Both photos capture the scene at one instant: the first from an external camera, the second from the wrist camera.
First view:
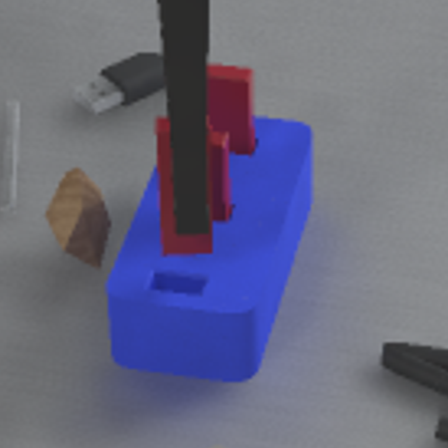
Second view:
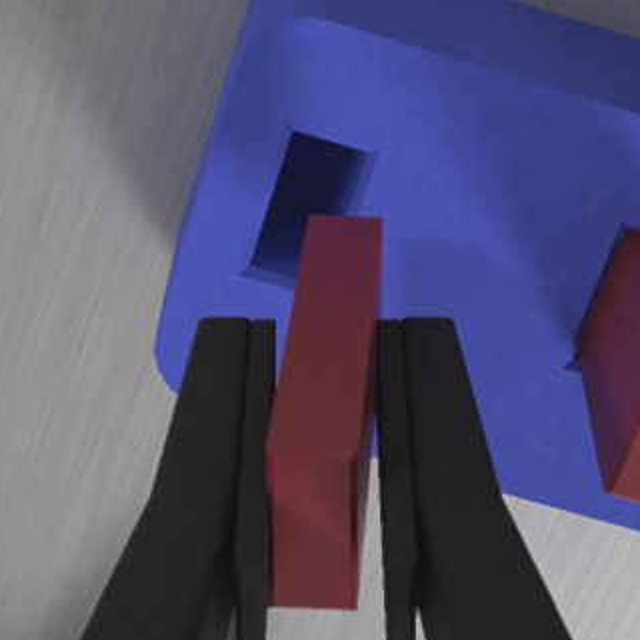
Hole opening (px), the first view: (176,281)
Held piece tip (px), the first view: (186,248)
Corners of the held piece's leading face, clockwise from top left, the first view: (162,243), (209,240), (211,253), (164,256)
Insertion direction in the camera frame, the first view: [-0.01, 0.72, 0.69]
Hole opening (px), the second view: (307,213)
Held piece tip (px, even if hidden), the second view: (346,283)
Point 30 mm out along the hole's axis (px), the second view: (296,353)
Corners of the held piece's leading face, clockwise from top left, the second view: (315,218), (377,220), (375,345), (316,344)
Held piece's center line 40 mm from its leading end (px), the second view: (315,506)
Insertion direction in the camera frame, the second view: [0.02, -0.44, 0.90]
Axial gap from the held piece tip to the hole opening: 8.7 mm
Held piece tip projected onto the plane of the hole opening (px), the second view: (347,245)
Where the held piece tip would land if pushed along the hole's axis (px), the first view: (187,272)
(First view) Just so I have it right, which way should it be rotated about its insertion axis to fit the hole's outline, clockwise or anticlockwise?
Clockwise
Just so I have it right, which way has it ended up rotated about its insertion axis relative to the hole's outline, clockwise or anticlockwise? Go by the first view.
Anticlockwise
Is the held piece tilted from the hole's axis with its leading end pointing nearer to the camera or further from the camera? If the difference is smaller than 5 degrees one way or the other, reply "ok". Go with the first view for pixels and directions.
ok
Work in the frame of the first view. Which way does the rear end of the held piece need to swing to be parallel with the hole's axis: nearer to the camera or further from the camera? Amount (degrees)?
Further, 3 degrees
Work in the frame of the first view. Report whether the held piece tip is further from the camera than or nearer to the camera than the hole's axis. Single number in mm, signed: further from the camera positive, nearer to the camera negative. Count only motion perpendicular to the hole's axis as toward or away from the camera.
4.1
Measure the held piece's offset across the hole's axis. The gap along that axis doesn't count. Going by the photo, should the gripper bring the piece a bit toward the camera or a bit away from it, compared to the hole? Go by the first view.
A bit toward the camera, 4.1 mm.
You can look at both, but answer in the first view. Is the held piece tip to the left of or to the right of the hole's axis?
Right
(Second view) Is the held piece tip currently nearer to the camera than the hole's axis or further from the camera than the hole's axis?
Further
